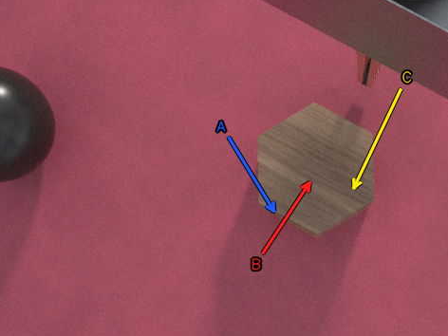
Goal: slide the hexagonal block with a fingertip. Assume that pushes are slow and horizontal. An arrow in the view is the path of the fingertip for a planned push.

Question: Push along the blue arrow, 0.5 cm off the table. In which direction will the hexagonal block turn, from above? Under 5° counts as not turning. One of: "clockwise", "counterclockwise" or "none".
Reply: counterclockwise
